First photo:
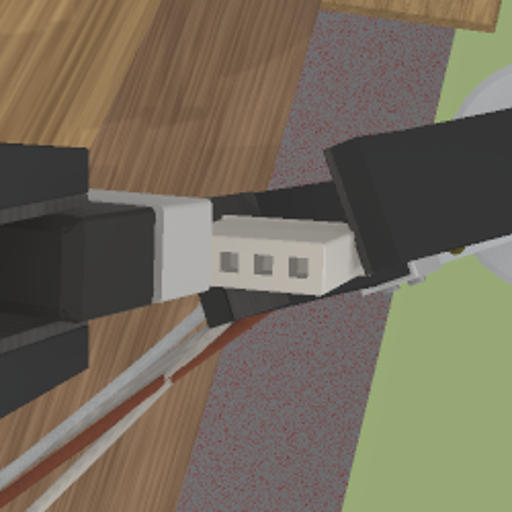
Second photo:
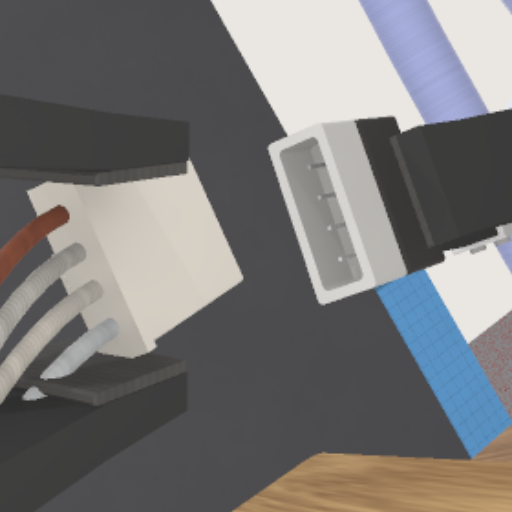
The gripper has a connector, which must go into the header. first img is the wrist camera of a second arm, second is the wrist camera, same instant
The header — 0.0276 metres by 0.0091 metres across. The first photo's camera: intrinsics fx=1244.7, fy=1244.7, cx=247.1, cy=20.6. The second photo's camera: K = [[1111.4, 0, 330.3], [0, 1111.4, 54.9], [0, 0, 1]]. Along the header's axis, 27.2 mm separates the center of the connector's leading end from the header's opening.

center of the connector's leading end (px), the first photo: [246, 263]
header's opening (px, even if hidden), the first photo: [121, 235]
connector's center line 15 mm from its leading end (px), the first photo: [274, 252]
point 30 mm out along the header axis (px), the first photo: [226, 218]
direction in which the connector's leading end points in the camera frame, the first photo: [-0.34, -0.05, -0.94]
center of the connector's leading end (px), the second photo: [193, 213]
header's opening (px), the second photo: [320, 213]
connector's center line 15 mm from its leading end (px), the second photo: [140, 242]
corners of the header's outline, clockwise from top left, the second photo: [278, 151], [315, 135], [364, 278], [324, 292]
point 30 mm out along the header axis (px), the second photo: [223, 235]
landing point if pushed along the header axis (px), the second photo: [282, 196]
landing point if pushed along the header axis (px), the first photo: [151, 285]
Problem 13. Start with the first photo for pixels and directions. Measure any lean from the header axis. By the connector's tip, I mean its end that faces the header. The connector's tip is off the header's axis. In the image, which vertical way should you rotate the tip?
Up
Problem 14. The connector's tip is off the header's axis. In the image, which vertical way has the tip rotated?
Down
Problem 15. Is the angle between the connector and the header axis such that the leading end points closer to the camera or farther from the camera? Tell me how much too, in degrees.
11° closer
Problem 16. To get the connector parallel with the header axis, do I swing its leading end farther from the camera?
yes
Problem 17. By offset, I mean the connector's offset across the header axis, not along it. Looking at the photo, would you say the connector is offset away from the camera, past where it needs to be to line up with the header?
No
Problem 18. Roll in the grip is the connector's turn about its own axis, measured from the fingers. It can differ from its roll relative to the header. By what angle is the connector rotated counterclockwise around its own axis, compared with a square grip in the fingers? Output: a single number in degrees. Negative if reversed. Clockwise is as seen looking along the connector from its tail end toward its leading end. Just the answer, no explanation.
23
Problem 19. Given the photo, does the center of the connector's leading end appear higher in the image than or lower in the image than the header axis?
lower
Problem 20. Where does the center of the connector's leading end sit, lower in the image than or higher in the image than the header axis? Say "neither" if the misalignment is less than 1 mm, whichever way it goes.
lower
